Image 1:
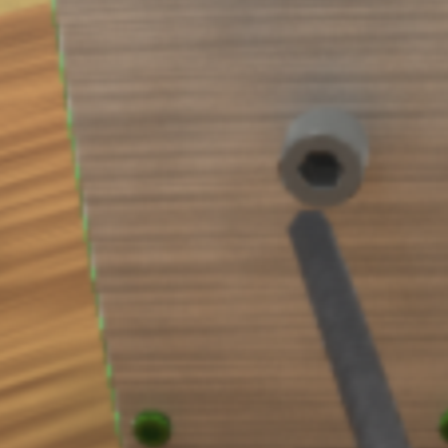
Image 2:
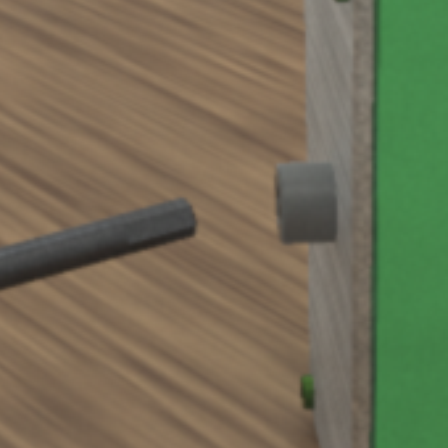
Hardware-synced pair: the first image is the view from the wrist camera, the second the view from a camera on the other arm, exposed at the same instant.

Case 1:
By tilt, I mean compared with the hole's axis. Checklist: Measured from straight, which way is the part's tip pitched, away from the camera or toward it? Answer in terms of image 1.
The tip is pitched 2.9° toward the camera.

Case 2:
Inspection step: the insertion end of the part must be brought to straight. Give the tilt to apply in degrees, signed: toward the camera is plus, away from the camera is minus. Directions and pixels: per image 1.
-2.9°
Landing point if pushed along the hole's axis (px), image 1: (318, 181)
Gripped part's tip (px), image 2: (191, 216)
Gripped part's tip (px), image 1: (308, 225)

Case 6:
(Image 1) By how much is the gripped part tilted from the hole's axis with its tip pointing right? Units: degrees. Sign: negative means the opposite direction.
-17.6

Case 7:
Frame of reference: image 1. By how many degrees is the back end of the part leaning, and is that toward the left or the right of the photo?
17.6°, toward the right.
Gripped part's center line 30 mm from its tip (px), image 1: (360, 379)
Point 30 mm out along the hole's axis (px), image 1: (293, 288)
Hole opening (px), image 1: (320, 171)
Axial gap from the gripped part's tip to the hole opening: 12.0 mm
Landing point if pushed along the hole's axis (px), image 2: (278, 213)
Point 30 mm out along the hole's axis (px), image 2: (56, 211)

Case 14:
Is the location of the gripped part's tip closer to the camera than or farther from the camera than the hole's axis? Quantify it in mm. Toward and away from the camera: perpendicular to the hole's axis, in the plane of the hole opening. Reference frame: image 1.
Farther, 1.5 mm
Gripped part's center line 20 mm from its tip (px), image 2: (51, 254)
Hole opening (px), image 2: (278, 204)
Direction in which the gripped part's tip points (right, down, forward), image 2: [0.89, -0.33, 0.31]
